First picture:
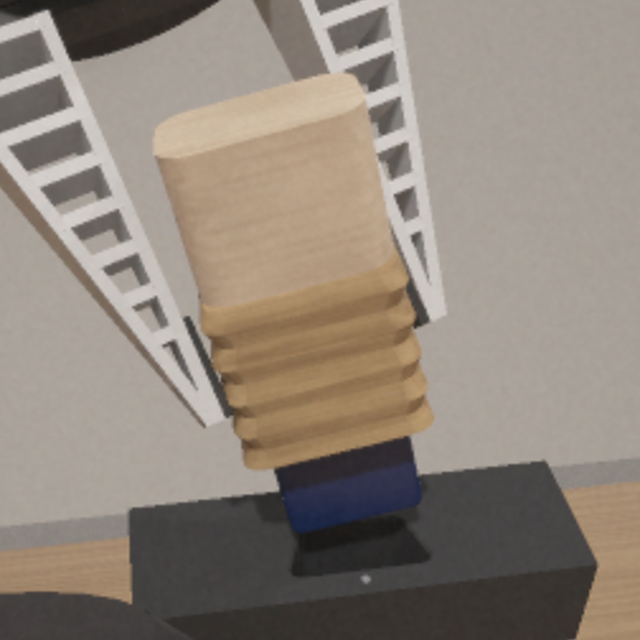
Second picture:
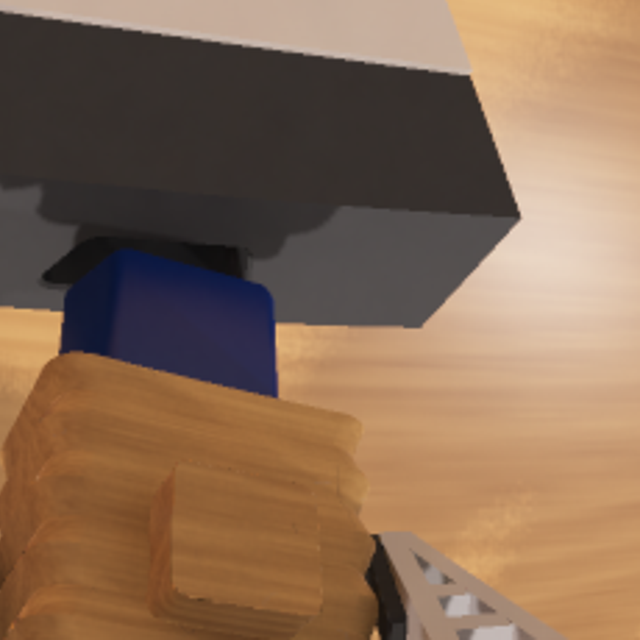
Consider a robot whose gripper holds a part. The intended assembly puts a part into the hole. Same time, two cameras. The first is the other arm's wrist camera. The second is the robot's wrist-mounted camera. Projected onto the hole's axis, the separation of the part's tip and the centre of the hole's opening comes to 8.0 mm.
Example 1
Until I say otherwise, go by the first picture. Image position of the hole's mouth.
(356, 544)
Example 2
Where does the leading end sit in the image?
(354, 502)
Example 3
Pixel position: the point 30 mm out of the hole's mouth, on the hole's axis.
(361, 457)
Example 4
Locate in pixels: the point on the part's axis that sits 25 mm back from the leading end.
(334, 422)
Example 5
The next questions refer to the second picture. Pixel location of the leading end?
(180, 293)
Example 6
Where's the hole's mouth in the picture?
(156, 269)
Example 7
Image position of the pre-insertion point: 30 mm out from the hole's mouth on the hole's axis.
(182, 445)
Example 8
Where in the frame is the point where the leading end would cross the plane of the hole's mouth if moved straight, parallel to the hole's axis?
(173, 248)
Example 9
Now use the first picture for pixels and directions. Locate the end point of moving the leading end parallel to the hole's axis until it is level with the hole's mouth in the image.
(353, 524)
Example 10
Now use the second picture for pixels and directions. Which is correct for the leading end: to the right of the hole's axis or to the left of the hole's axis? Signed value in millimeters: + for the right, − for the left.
3
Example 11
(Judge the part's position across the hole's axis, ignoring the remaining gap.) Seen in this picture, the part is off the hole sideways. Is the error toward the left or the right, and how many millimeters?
Toward the right, 3 mm
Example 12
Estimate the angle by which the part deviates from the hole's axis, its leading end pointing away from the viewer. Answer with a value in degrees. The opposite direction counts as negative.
12
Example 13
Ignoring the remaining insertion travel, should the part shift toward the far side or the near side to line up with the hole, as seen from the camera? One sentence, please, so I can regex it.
It should shift toward the far side.
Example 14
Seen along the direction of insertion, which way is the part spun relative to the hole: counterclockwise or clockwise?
It's spun clockwise.
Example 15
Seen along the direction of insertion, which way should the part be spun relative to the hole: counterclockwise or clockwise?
It should be spun counterclockwise.
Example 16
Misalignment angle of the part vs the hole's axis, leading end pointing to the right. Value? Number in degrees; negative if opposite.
7
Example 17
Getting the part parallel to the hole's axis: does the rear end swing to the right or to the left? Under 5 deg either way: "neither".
right
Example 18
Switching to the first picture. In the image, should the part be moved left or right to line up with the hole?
Right
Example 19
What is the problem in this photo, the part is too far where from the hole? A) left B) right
A
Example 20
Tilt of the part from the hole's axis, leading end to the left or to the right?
right
